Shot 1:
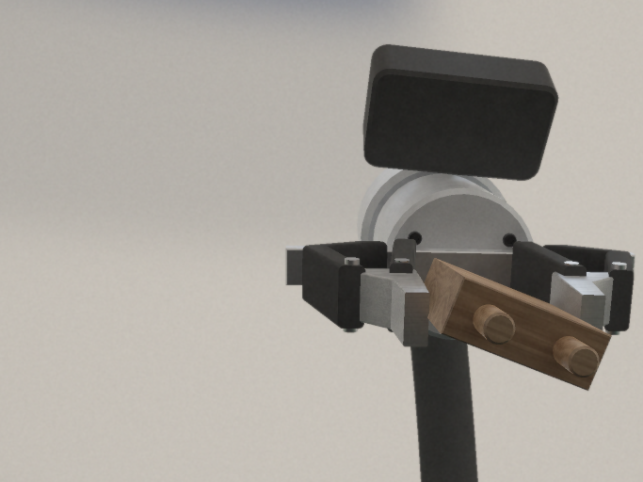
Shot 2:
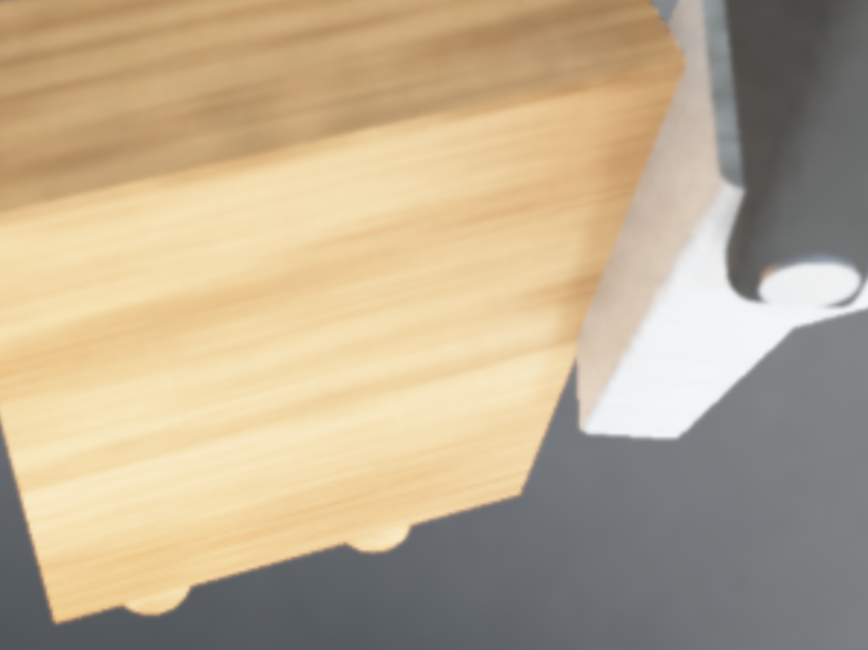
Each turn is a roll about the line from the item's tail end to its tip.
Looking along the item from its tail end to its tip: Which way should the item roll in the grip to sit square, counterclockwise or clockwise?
clockwise
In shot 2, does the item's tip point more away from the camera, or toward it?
away
